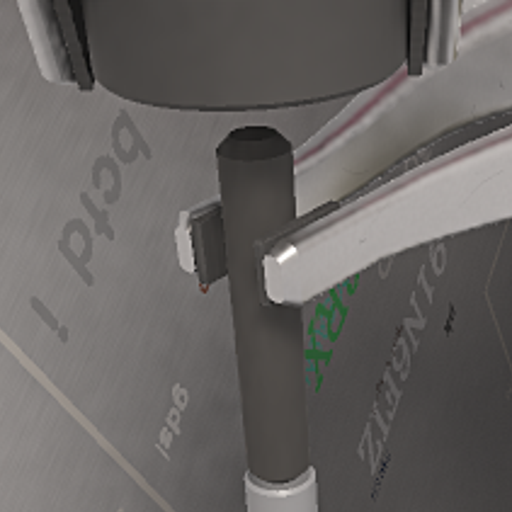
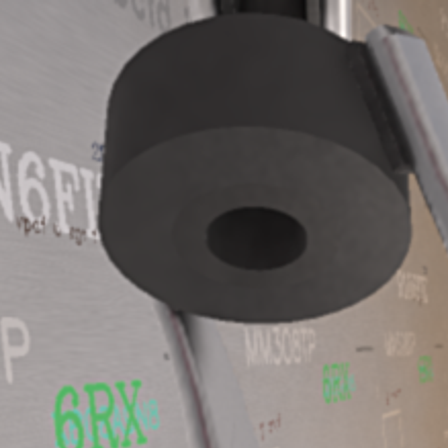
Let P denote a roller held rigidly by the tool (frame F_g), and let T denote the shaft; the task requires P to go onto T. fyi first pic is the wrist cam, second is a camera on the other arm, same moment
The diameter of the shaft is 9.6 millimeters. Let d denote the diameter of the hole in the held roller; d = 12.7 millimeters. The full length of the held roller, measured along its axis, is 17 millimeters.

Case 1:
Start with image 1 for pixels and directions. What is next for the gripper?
Shift the roller 3 mm toward the viewer. Then slide it straight on.
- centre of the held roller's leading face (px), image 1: (250, 66)
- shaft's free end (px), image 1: (253, 133)
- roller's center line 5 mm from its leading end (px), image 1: (247, 21)
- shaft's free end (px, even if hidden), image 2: (273, 102)
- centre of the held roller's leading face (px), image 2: (257, 132)
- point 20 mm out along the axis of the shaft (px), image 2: (273, 224)
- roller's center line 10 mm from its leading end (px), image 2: (257, 194)
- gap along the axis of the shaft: 7 mm
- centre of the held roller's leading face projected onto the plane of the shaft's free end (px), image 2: (258, 89)
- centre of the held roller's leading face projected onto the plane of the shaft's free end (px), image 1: (255, 125)
